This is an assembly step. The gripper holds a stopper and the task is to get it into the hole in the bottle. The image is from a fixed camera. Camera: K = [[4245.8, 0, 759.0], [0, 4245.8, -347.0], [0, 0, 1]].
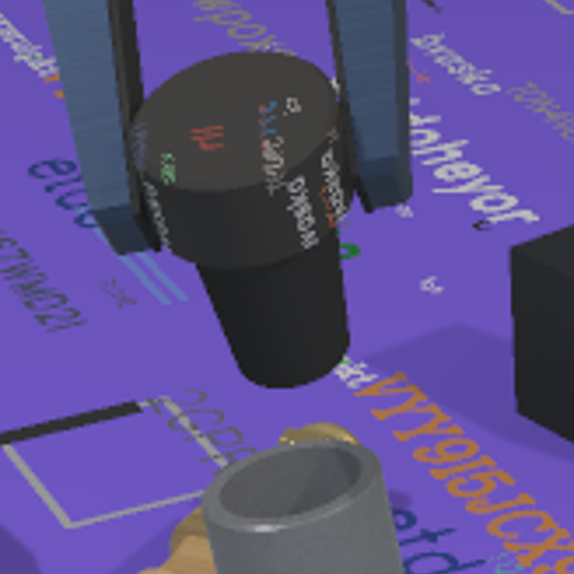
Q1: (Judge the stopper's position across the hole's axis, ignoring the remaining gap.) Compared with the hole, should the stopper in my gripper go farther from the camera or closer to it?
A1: It should go farther from the camera.
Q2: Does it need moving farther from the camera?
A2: Yes.
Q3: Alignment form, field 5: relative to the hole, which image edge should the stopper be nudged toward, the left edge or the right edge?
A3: Left edge
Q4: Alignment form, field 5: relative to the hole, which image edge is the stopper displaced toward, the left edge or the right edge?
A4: Right edge
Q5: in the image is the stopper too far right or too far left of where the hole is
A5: too far right
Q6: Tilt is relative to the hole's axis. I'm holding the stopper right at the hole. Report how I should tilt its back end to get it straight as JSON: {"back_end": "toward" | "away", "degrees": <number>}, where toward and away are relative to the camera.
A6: {"back_end": "away", "degrees": 17.6}
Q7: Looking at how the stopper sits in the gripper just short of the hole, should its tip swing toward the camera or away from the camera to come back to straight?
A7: Its tip should swing 17.6° toward the camera.
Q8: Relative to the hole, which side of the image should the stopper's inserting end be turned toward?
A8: Left
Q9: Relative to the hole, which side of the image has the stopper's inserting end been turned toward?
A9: Right
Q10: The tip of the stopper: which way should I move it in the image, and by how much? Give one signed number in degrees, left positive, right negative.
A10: 1.6°
